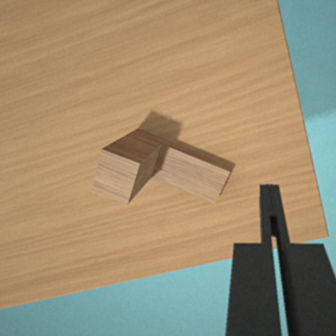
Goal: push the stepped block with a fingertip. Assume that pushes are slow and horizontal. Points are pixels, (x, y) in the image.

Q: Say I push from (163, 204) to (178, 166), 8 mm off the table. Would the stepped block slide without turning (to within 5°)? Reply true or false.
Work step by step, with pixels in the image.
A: In the image, it goes mostly up.
The center of mass is at (155, 166). Projected to the push's height, it's at (161, 160).
The push's line passes right of the center of mass.
Pushing up, right of the center of mass, turns it counterclockwise.
Answer: false
